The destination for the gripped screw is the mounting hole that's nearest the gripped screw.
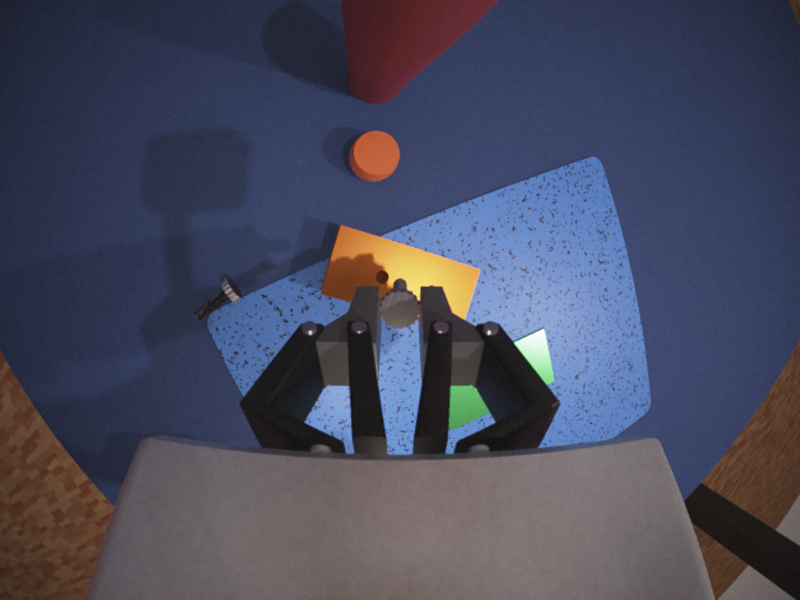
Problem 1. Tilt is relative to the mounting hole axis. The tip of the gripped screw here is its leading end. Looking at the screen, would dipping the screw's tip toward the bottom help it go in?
Yes
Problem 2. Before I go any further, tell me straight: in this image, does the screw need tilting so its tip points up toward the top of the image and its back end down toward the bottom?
No
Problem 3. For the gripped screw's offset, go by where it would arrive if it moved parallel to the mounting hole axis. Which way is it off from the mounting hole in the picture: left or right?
Right
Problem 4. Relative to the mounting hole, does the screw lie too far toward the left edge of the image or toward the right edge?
It lies too far toward the right edge.
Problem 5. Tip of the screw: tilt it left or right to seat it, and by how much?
Left by 12°
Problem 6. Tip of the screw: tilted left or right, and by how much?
Right by 12°
